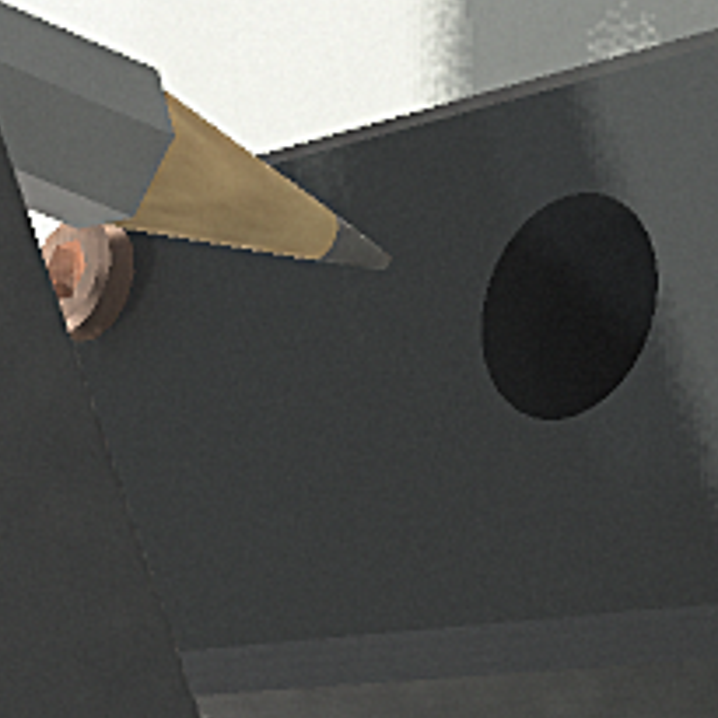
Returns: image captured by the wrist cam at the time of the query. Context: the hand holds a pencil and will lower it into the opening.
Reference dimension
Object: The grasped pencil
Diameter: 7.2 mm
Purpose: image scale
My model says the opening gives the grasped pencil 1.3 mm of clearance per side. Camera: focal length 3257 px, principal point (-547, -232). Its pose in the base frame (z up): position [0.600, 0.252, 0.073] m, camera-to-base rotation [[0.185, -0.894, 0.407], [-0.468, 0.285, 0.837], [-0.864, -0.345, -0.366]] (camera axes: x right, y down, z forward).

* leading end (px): (383, 261)
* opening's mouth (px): (567, 305)
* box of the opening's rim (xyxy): [481, 192, 657, 420]
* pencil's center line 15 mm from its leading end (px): (96, 140)
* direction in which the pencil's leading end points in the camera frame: [0.86, 0.37, 0.34]
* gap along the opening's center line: 8.9 mm
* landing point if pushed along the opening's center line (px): (543, 322)
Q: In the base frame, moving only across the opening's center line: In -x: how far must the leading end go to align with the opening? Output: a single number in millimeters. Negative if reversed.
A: -0.6
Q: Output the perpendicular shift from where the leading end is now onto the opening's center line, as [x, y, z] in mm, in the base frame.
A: [0.6, -1.3, 0.0]
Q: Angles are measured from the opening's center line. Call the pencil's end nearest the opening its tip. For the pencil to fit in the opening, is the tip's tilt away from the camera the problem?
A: No
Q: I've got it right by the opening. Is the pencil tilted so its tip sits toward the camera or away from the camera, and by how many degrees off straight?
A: Tip toward the camera, 2°
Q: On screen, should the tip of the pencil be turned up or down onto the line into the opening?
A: up
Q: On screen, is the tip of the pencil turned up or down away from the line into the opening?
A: down
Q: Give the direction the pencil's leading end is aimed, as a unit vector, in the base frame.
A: [-0.04, -0.01, -1.00]
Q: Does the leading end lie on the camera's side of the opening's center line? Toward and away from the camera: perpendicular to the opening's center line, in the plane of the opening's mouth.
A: no
